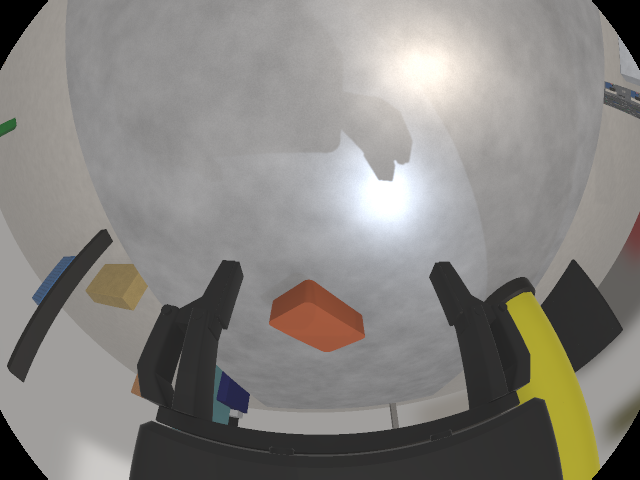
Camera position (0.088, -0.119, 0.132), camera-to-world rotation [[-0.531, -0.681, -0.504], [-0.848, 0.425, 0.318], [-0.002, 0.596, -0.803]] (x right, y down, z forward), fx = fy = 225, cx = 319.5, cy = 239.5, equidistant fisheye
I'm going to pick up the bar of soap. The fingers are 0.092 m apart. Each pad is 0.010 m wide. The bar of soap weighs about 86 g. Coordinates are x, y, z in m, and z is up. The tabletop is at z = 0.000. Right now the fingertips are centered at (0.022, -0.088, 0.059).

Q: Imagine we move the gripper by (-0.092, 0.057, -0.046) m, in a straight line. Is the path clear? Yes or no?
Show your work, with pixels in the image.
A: Path of the gripper's tip: (340, 271) to (330, 318)
Height above the table: 0.059 m to 0.012 m
After 0.094 m, a finger hits the bar of soap at (277, 317).
Answer: No
